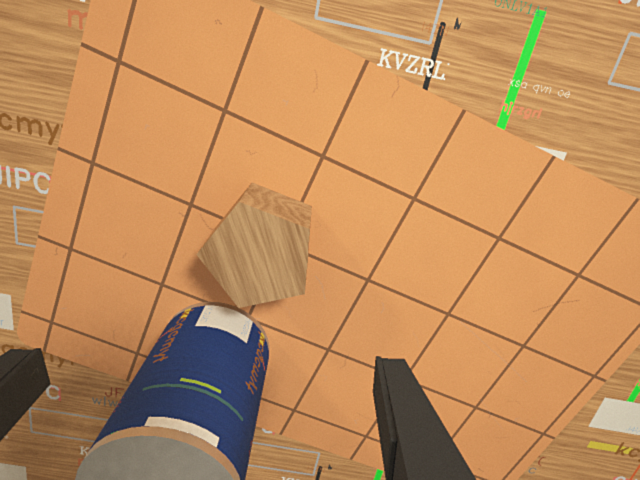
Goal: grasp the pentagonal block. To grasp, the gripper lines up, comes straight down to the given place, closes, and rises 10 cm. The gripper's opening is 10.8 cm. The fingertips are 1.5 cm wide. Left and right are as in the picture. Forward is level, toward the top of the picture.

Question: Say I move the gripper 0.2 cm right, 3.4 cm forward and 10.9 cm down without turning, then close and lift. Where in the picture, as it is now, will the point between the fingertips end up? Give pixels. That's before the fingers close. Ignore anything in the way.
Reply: (259, 186)

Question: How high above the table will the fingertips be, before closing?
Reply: 2.0 cm

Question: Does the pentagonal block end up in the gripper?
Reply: No.
